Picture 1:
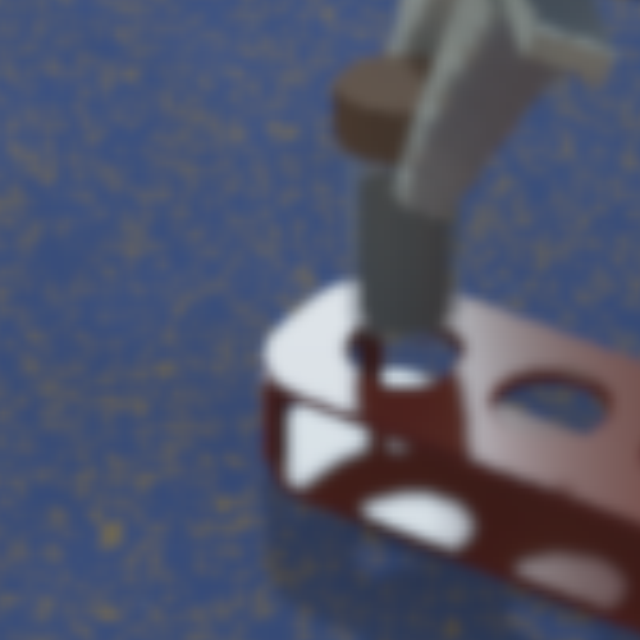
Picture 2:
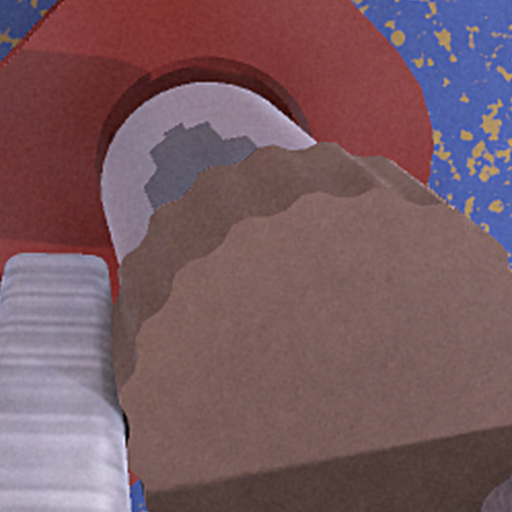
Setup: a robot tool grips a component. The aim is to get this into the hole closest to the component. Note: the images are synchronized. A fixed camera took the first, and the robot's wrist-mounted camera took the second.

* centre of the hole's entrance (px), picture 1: (403, 348)
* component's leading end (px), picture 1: (404, 319)
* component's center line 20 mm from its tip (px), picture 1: (404, 219)
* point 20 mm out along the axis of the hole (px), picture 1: (404, 254)
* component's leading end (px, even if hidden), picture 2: (204, 182)
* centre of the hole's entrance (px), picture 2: (206, 166)
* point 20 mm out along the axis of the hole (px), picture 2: (228, 222)
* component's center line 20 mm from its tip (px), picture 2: (246, 249)
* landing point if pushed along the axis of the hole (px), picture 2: (198, 166)
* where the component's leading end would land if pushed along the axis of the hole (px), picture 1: (404, 350)
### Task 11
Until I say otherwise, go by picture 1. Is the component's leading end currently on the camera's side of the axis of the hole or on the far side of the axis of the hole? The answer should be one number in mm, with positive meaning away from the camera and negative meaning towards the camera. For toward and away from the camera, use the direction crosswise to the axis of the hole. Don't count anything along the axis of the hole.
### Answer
-1
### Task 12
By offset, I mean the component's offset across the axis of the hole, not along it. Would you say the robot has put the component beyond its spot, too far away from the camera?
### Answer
No
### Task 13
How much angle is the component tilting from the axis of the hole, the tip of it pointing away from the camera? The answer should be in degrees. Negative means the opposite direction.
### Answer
-5
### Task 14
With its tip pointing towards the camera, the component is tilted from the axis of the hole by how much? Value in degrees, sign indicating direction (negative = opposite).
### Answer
5
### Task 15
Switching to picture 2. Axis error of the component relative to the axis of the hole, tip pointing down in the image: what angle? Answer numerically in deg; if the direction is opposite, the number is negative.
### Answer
0
